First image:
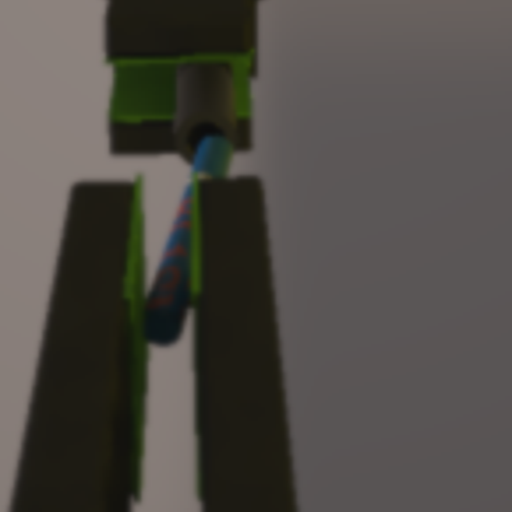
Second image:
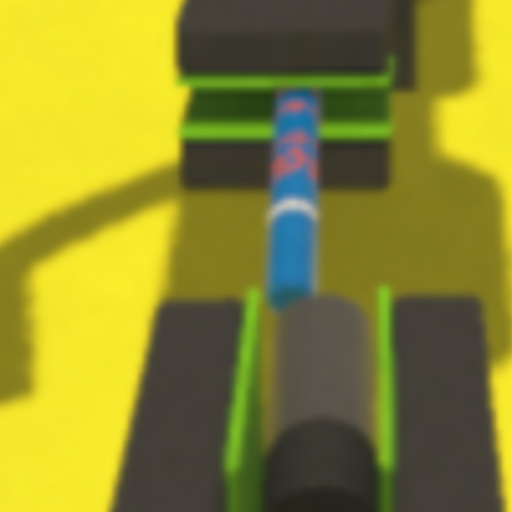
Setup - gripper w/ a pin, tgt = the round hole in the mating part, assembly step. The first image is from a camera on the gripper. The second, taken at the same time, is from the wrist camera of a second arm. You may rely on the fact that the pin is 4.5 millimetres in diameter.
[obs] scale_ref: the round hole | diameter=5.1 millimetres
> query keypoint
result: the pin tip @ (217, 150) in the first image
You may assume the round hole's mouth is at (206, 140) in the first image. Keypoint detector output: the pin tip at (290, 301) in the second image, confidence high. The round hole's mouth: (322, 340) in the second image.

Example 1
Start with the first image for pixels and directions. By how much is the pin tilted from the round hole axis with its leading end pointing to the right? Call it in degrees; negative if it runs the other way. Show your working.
Leading end at (217, 150)
30 mm back along its center line: (172, 289)
If it were straight, that would be at (222, 287)
The difference has a component of 49.4 px to the left
At about 9.65 px/mm, that's 49.4 / 9.65 = 5.1 mm
Its tail end leans asin(5.1 / 30) = 10° that way, so its leading end points to the right
Answer: 10
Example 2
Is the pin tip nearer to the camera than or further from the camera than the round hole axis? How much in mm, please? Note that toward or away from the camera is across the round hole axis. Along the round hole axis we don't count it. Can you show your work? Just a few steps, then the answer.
The first image: leading end at (217, 150), round hole at (206, 140)
The second image: leading end at (290, 301), round hole at (322, 340)
Let g be the gap along the axis, d the offset away from the first image's camera, and s the offset to the right in the first image
s ≈ 1.4 mm
In the first image it looks 1.3 mm out along the axis: 0.46 g + 0.89 d - 0.01 s = 1.3
In the second image it looks 3.2 mm out along the axis: 0.54 g + 0.01 d - 0.84 s = 3.2
Solving: g = 8.2 mm, d = -2.7 mm
Answer: nearer, 2.7 mm
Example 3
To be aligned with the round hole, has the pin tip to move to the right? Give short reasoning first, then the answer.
Leading end at (217, 150), round hole at (206, 140)
Gap along the axis ≈ 8.3 mm
Pushed straight in, it lands at (215, 121)
Its miss has a component of 10.3 px to the right
Scale that way ≈ 7.34 px/mm
Offset = 10.3 / 7.34 = 1.4 mm
Answer: no
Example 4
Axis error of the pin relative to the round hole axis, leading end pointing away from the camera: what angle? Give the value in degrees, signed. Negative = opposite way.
0
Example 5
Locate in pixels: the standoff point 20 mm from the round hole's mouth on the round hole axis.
(207, 218)
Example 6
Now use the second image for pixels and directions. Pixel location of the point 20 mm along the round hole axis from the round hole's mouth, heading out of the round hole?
(322, 220)
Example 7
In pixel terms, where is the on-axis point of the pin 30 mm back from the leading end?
(297, 103)
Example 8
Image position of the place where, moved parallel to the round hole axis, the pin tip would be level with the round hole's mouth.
(288, 356)
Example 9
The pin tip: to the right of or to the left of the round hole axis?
left
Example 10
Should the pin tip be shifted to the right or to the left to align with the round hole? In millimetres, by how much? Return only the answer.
right, 2.8 mm
